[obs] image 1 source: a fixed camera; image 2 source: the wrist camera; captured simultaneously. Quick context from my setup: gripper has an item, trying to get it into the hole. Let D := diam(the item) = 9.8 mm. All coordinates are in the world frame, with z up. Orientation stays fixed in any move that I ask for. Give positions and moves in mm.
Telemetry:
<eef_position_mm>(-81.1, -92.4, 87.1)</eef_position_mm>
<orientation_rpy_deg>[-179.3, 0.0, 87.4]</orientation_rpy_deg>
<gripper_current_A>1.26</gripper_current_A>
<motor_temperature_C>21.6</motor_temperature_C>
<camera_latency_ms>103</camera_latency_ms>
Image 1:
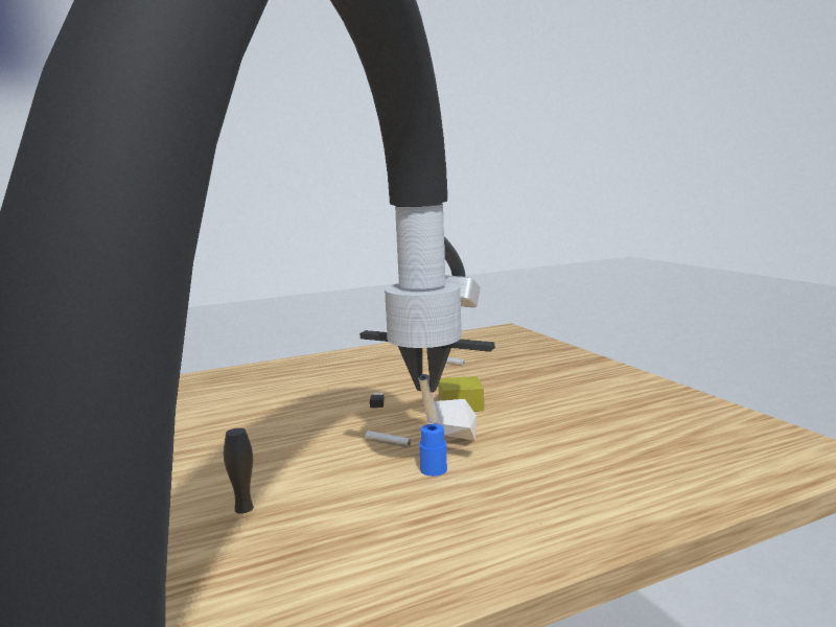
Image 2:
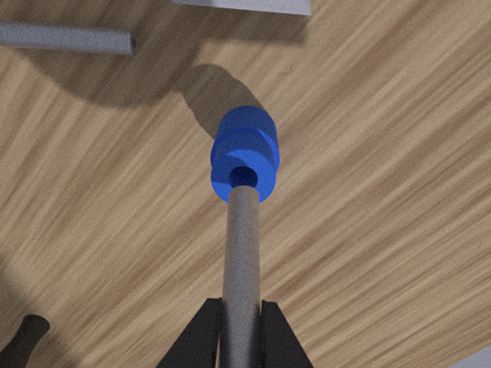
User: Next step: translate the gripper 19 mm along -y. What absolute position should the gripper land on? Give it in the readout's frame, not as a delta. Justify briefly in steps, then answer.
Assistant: Now at (-81.1, -92.4, 87.1)
Move by (0.0, -19.0, 0.0)
x: -81.1 + 0.0 = -81.1
y: -92.4 - 19.0 = -111.4
z: 87.1 + 0.0 = 87.1
Answer: (-81.1, -111.4, 87.1)
